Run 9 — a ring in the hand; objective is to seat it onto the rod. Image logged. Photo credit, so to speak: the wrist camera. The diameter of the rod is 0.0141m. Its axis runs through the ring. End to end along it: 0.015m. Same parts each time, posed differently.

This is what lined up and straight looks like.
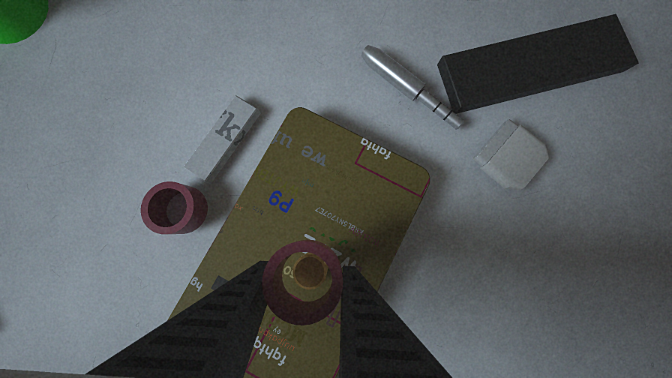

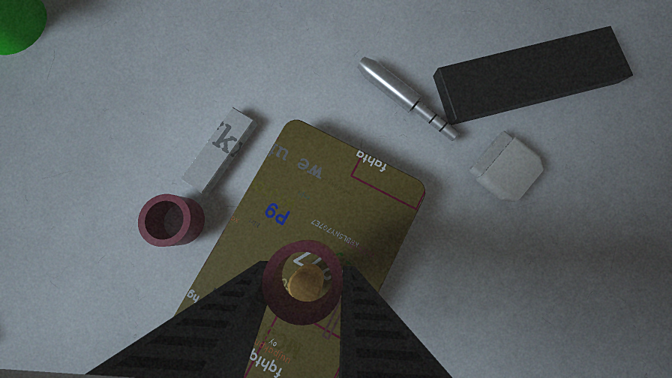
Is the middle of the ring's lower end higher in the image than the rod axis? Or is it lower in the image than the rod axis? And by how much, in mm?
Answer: 6.2 mm higher

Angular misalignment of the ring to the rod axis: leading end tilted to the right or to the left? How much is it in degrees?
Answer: 0°

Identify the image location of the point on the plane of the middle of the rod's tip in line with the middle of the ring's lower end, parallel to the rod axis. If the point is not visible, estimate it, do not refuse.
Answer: [309, 271]

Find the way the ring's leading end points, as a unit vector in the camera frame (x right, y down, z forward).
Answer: [0.01, 0.15, 0.99]

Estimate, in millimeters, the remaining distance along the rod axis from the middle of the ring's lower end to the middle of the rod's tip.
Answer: Can't tell exactly when looking along the axis: about 3 to 16 mm. A side view would settle it.

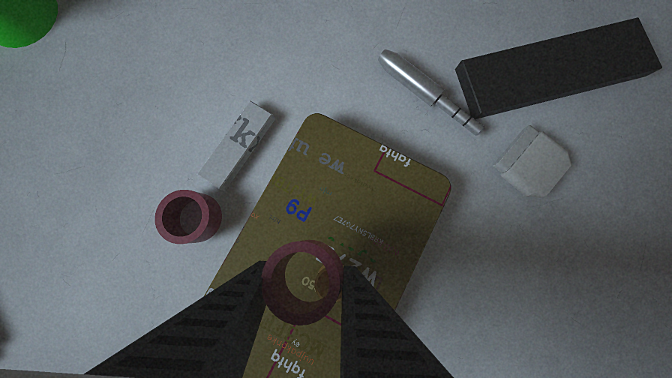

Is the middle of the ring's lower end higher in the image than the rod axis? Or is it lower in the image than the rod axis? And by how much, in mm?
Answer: 4.5 mm higher

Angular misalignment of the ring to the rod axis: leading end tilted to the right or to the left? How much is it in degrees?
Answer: 7° right

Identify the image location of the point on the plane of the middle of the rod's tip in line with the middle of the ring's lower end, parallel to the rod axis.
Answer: [310, 273]

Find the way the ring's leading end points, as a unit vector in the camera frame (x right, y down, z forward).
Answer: [0.12, 0.15, 0.98]

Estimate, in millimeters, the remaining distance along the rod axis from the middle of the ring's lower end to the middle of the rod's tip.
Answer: Can't tell exactly when looking along the axis: about 0 to 11 mm. A side view would settle it.

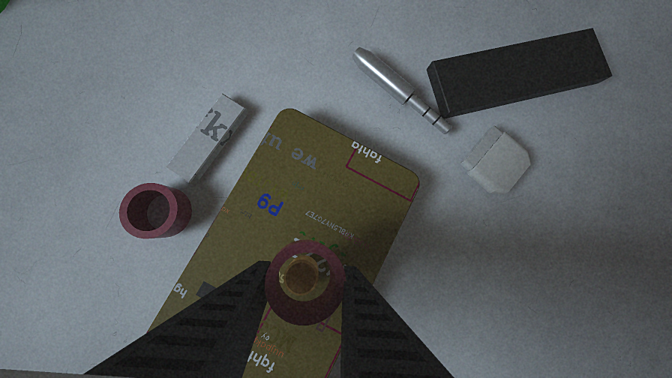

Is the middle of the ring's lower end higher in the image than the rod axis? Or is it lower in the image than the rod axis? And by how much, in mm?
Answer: 2.2 mm higher

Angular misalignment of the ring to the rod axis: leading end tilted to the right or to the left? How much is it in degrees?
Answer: 5° left

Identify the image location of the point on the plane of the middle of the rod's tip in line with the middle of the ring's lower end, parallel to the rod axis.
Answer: [305, 272]

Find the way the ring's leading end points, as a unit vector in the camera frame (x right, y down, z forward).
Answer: [-0.14, 0.13, 0.98]

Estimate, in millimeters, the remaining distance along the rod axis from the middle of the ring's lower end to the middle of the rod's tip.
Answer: Can't tell exactly when looking along the axis: about 0 to 12 mm. A side view would settle it.

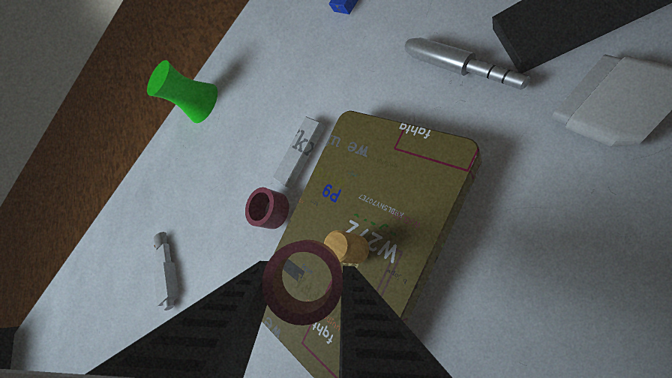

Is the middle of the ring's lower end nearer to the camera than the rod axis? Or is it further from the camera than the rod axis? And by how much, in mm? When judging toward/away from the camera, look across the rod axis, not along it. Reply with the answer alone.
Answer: 1.7 mm further

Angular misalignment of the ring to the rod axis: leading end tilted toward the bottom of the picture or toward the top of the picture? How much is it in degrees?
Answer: 6° up

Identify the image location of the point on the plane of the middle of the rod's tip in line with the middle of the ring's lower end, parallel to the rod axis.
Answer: [330, 274]

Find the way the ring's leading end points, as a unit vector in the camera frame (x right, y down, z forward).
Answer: [0.01, 0.15, 0.99]

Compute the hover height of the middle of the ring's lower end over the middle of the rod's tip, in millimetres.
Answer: 16.1

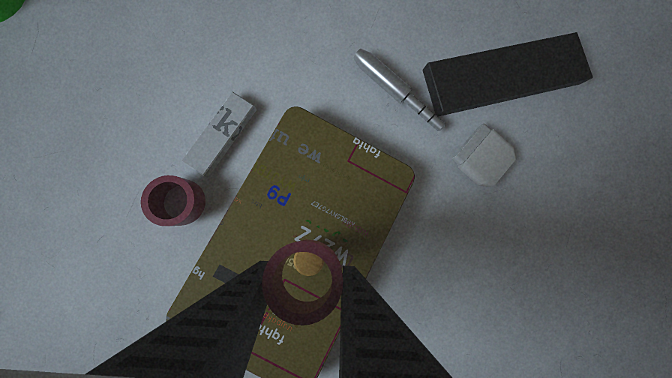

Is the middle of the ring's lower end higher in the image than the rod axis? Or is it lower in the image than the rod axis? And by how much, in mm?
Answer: 2.5 mm lower

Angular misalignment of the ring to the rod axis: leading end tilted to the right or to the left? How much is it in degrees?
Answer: 5° right

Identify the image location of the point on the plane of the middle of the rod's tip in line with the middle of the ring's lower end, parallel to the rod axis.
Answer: [308, 266]

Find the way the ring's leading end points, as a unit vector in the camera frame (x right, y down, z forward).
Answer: [0.01, 0.15, 0.99]

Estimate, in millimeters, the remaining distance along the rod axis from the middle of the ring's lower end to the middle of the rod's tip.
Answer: Can't tell exactly when looking along the axis: about 13 to 27 mm. A side view would settle it.

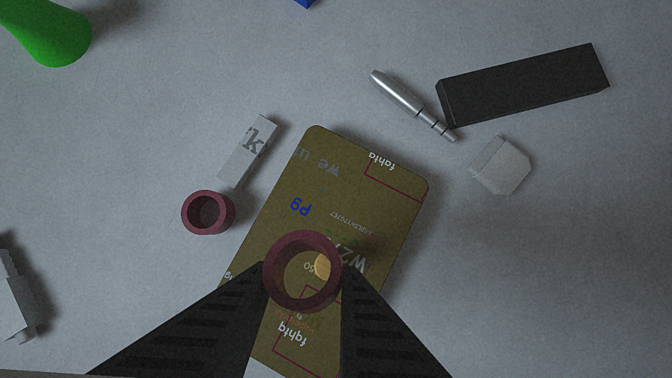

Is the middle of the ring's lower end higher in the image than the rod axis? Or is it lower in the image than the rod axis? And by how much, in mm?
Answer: 0.2 mm higher

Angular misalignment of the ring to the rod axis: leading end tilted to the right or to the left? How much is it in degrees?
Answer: 4° right

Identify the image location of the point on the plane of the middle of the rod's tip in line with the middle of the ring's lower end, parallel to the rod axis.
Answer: [315, 265]

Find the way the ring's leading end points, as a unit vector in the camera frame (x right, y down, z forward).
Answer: [0.07, 0.47, 0.88]

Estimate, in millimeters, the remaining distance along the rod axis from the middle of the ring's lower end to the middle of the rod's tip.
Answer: Can't tell exactly when looking along the axis: about 23 to 38 mm. A side view would settle it.

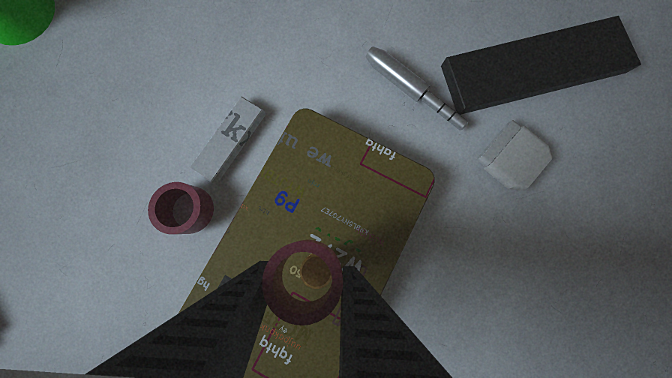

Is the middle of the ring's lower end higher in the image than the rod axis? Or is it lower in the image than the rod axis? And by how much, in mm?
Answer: 0.0 mm

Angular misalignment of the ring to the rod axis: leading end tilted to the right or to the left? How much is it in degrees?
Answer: 0°

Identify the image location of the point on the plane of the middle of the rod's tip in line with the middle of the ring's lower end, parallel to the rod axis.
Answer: [309, 271]

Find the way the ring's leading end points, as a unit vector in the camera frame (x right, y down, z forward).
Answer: [0.01, 0.15, 0.99]

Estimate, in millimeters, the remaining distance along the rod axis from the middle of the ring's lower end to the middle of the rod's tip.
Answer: Can't tell exactly when looking along the axis: about 2 to 15 mm. A side view would settle it.
